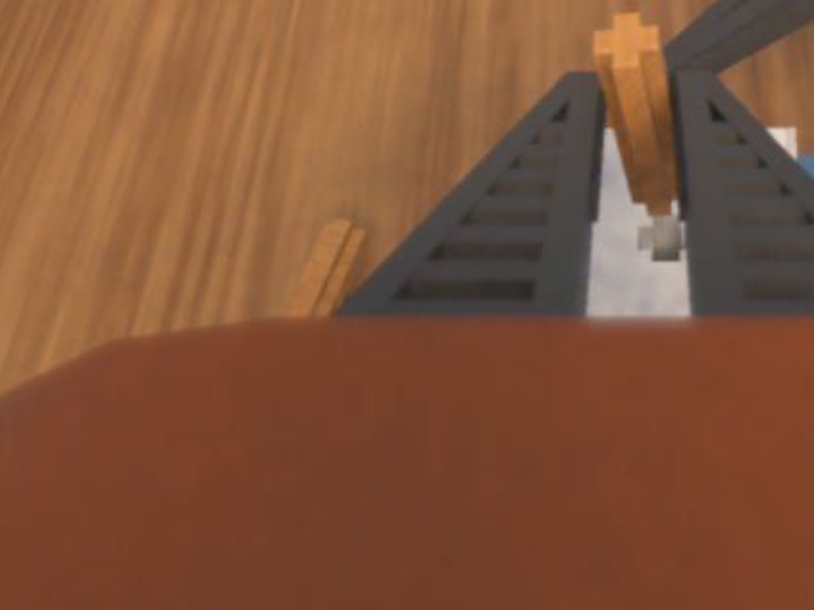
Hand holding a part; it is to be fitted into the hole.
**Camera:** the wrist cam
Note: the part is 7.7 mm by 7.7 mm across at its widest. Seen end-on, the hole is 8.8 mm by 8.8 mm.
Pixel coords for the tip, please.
(659, 192)
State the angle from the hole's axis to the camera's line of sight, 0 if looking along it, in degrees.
34 degrees
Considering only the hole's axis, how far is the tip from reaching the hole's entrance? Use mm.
19 mm
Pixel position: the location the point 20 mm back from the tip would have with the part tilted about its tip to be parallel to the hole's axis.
(652, 100)
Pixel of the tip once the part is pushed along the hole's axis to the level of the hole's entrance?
(665, 266)
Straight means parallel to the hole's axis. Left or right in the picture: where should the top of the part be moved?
Right
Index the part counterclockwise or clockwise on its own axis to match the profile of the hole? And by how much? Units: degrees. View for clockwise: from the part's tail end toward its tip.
clockwise, 2 degrees
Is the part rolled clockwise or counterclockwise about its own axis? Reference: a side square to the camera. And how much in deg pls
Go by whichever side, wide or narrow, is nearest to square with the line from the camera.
clockwise, 10 degrees
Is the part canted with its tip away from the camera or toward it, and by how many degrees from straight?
Tip away from the camera, 6°
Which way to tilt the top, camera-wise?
Away from the camera.
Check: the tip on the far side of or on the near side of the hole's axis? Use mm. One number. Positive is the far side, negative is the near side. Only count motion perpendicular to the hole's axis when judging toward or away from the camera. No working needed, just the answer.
-5
